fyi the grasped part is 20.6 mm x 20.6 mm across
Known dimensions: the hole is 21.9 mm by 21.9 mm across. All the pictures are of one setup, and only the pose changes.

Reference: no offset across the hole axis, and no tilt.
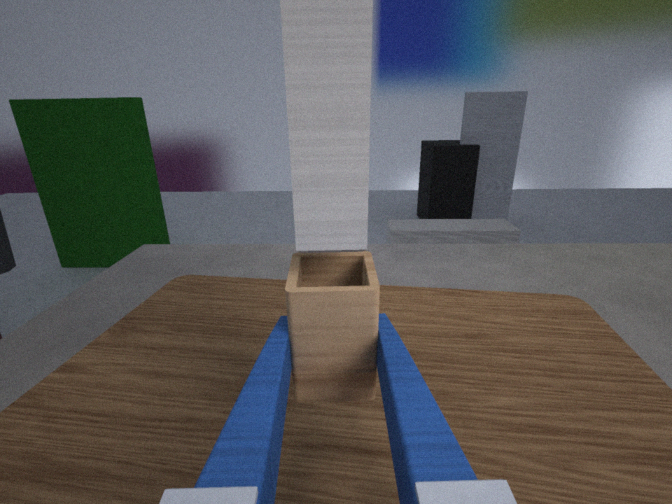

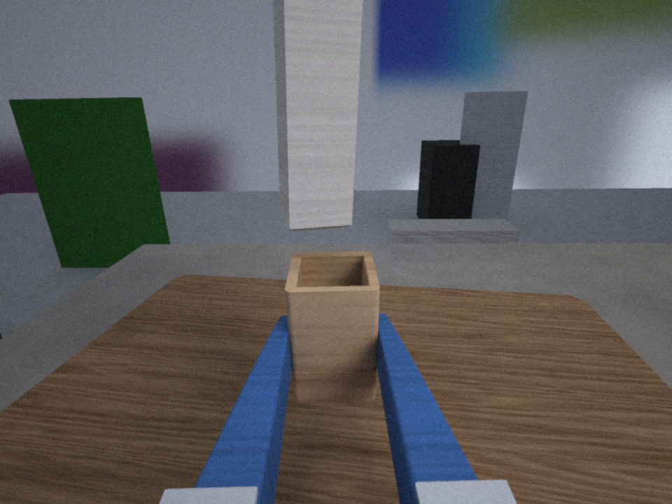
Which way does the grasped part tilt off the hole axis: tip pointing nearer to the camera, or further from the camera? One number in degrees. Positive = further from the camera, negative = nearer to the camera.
0

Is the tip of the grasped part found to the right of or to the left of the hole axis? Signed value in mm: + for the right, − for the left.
-5.5

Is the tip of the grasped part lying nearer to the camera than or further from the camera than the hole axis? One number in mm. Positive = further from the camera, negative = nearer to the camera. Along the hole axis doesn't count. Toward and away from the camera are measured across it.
+13.5

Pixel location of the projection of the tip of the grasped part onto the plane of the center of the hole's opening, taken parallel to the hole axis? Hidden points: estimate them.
(315, 253)

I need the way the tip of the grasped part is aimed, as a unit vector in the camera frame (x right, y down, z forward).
[-0.03, 0.91, 0.41]

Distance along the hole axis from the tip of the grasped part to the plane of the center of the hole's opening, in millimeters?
12.5 mm

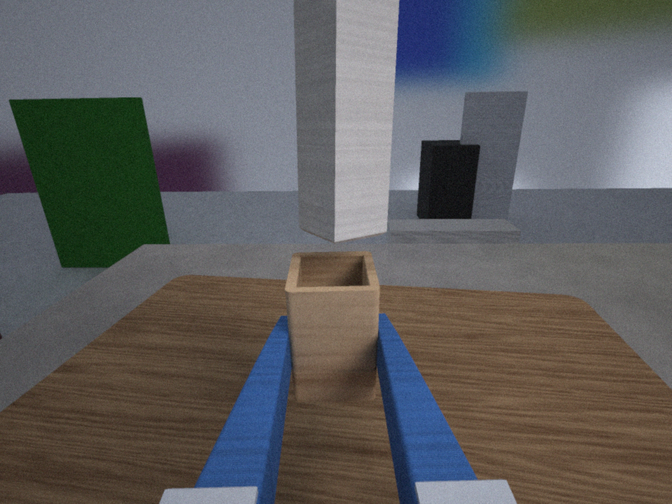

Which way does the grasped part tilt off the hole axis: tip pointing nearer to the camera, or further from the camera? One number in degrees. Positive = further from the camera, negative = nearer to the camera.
-6

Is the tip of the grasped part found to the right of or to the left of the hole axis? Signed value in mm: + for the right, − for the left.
+3.4

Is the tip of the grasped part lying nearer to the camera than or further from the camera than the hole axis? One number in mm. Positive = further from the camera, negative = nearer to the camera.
+5.2

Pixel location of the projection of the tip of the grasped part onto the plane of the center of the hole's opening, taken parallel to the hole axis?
(342, 262)

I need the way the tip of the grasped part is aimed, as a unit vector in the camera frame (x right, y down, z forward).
[-0.01, 0.95, 0.32]

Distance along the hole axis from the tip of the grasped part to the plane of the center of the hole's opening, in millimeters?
10.7 mm

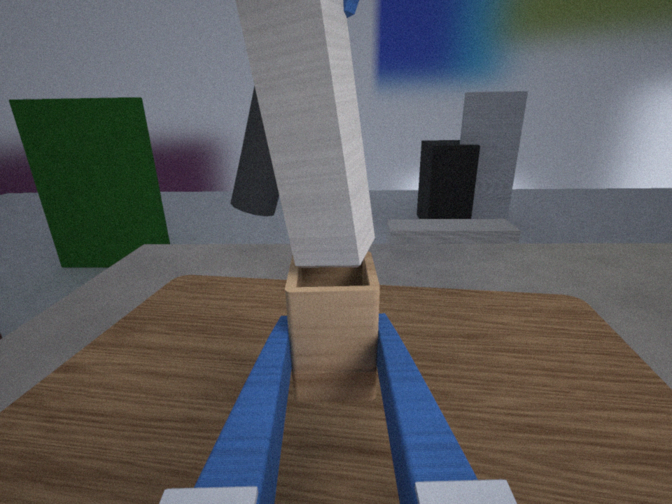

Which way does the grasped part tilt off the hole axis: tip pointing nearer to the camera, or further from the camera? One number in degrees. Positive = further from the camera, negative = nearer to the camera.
-1

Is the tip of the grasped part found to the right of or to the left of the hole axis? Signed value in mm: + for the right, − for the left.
+1.8

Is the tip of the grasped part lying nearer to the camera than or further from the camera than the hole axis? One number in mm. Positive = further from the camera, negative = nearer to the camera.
+0.1

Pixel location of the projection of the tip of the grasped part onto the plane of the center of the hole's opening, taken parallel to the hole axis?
(337, 269)

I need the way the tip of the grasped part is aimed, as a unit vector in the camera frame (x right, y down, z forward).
[0.16, 0.91, 0.38]

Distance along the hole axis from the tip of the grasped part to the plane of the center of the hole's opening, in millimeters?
5.2 mm

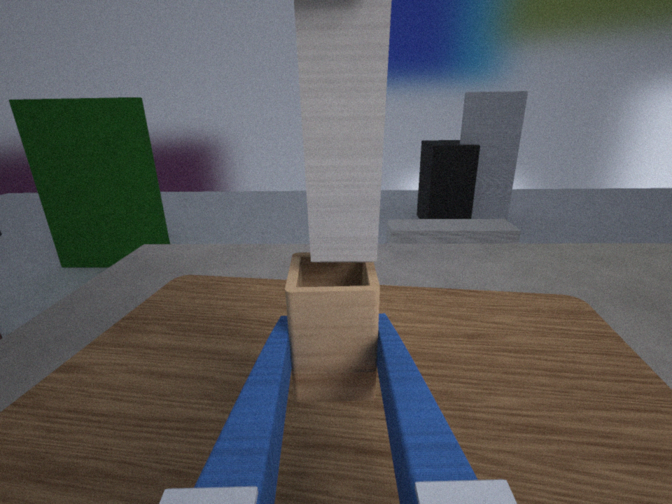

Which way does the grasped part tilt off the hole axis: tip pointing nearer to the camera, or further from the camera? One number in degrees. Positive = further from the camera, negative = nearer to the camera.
+9

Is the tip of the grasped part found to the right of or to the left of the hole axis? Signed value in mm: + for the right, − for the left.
+4.0

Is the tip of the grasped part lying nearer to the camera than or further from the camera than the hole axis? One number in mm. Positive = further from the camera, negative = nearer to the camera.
+6.3

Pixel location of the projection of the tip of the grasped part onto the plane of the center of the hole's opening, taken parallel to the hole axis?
(343, 260)

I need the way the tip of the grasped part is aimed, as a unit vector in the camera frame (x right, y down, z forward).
[0.02, 0.83, 0.55]

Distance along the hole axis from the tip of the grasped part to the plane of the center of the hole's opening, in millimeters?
5.2 mm

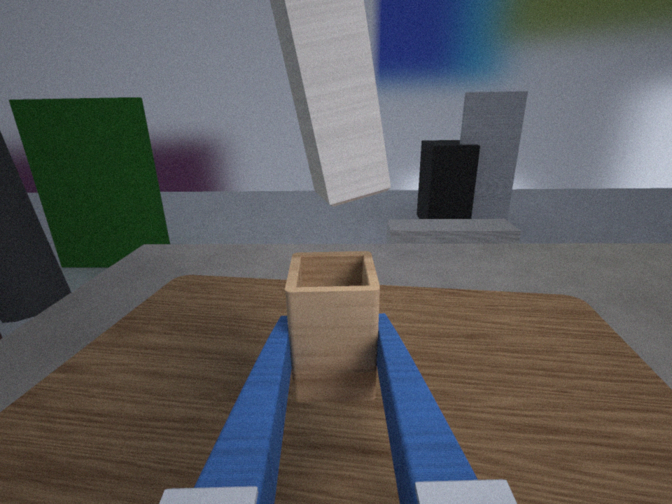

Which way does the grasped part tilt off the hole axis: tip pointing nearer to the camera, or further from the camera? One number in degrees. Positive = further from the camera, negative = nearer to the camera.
+1

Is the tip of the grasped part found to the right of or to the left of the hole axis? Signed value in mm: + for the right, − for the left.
+6.6

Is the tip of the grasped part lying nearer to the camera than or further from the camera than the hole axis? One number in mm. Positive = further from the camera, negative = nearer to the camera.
+14.4

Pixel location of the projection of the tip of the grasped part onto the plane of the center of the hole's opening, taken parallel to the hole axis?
(351, 251)

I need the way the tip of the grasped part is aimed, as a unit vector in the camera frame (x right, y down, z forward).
[0.20, 0.89, 0.41]

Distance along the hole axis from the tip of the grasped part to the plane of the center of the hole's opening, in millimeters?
21.7 mm

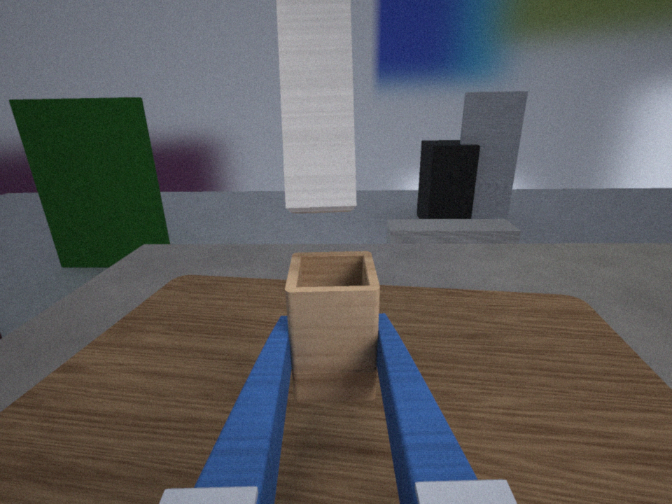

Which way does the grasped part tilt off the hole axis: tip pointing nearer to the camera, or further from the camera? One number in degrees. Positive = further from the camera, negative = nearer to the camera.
-19

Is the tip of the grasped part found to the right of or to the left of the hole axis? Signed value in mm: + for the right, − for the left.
-2.7

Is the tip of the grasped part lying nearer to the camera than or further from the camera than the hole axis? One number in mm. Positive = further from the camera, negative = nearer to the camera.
+4.5

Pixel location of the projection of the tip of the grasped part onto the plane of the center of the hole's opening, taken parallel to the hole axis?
(323, 263)

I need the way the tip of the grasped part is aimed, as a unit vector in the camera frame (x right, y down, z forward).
[0.03, 1.00, 0.08]

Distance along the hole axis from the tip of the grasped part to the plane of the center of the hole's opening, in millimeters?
18.3 mm

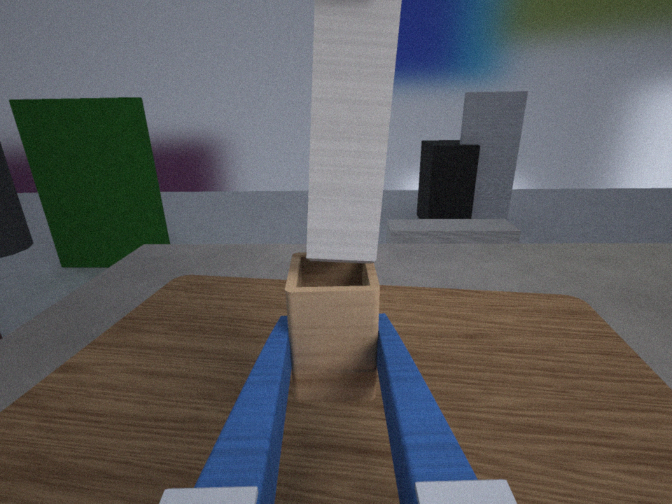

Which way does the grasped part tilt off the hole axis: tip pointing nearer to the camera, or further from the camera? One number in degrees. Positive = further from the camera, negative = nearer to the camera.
-6

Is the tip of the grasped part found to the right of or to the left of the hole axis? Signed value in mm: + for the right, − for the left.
+2.6

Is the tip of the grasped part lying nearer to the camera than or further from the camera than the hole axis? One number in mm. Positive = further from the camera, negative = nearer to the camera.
+0.2

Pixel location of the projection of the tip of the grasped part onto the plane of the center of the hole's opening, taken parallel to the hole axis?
(340, 269)

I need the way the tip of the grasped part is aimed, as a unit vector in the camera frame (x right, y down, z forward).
[-0.06, 0.95, 0.32]

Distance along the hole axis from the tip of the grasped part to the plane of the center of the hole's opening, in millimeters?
6.0 mm
